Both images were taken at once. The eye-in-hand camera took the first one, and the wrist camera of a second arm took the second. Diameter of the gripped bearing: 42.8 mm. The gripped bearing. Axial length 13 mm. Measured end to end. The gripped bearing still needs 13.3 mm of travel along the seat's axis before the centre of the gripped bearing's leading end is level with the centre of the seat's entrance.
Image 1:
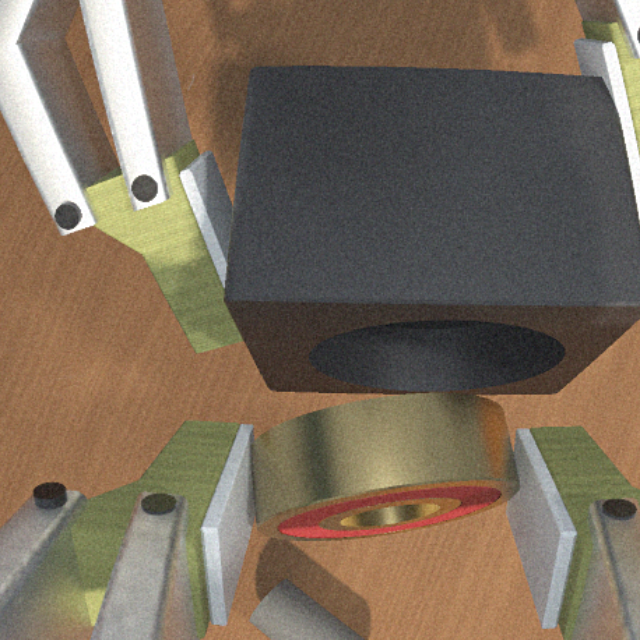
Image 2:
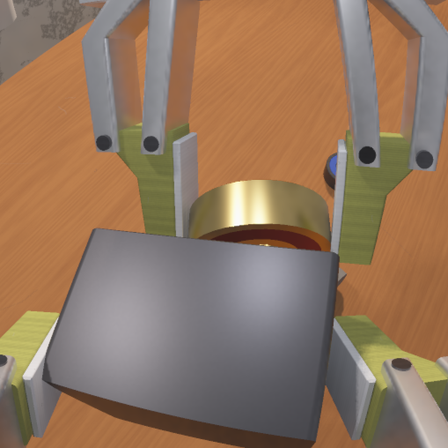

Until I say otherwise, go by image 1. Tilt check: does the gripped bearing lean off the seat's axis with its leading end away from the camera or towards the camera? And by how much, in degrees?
away, 6 degrees
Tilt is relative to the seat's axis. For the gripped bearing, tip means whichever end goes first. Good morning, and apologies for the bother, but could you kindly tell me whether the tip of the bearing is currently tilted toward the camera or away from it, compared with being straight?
Away
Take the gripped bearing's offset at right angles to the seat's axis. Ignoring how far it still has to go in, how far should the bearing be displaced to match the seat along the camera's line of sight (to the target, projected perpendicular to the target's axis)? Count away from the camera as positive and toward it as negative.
-1.1 mm
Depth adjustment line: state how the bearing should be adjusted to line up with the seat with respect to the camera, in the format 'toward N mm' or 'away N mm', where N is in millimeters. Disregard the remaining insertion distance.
toward 1.1 mm
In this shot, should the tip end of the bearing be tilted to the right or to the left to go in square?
It should be tilted to the right.
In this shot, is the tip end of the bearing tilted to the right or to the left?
It's tilted to the left.
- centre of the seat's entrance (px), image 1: (437, 361)
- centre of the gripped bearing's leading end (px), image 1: (378, 440)
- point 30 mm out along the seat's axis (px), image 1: (437, 539)
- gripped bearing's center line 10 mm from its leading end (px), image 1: (387, 497)
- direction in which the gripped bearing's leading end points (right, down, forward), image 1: [-0.13, -0.85, 0.51]
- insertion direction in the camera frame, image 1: [0.03, -0.92, 0.40]
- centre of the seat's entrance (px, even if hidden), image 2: (217, 290)
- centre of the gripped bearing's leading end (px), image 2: (259, 255)
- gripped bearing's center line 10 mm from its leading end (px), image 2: (259, 224)
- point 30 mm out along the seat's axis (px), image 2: (236, 203)
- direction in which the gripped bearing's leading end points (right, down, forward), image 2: [-0.07, 0.88, -0.46]
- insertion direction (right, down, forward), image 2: [-0.26, 0.82, -0.51]
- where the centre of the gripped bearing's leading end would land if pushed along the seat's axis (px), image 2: (252, 297)
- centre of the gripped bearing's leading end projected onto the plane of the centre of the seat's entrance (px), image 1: (379, 363)
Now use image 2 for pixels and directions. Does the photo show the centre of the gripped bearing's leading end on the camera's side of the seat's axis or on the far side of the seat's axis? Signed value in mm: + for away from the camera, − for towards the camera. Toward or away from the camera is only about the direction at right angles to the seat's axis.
-0.2
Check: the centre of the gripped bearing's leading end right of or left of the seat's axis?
right
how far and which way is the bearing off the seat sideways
9.9 mm right
